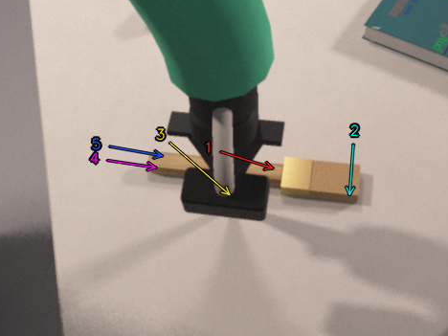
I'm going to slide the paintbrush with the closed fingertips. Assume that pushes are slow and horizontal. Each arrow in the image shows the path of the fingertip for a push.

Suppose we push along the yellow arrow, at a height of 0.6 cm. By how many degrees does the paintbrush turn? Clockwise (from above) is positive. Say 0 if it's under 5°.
-24
